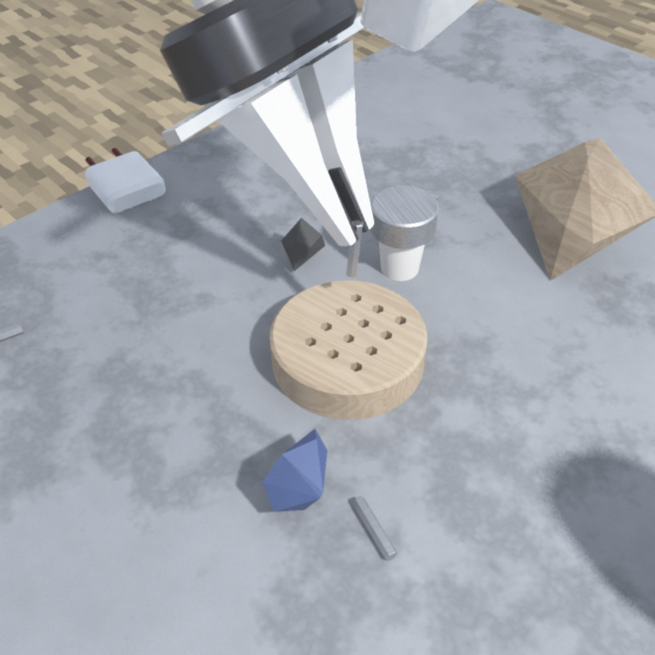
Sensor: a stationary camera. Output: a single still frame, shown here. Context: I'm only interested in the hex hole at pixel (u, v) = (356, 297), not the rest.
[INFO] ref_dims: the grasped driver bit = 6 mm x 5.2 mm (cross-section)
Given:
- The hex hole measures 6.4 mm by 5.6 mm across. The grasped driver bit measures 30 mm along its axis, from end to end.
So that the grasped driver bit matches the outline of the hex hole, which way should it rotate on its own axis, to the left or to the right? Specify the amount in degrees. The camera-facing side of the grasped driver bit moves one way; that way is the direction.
Hard to tell from this view: somewhere between 3 deg left and 27 deg right. A closer look or another angle would help.
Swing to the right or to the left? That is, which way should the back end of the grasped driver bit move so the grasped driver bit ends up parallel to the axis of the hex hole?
Left
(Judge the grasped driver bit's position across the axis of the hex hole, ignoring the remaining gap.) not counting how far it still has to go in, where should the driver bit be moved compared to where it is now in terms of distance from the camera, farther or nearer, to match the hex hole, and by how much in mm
farther, 4 mm
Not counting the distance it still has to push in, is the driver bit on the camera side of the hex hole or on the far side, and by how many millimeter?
On the camera side, 4 mm.
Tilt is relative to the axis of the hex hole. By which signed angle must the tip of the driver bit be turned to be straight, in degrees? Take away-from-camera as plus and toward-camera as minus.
+7°
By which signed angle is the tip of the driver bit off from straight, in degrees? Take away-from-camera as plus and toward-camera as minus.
-7°
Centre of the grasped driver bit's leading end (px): (351, 274)
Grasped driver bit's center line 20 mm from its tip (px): (355, 241)
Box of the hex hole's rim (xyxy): [350, 293, 361, 302]
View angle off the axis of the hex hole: 46 deg
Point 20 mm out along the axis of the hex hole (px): (356, 269)
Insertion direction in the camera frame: [0.01, 0.70, 0.72]
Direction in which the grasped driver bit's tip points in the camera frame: [-0.08, 0.77, 0.63]
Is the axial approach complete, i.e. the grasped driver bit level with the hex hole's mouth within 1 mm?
No
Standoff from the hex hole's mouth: 20 mm
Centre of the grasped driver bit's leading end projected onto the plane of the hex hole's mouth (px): (350, 303)
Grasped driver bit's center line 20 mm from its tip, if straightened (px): (351, 243)
